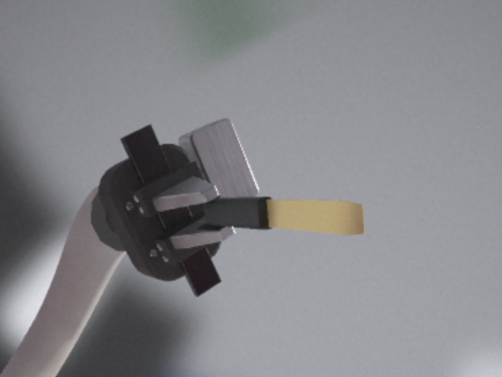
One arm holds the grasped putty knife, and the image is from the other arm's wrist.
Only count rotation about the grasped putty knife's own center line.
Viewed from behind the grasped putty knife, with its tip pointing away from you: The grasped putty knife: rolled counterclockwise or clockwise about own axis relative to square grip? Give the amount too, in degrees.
Counterclockwise, 18.4°
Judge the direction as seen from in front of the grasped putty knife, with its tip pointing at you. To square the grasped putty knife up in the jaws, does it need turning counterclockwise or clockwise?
Counterclockwise
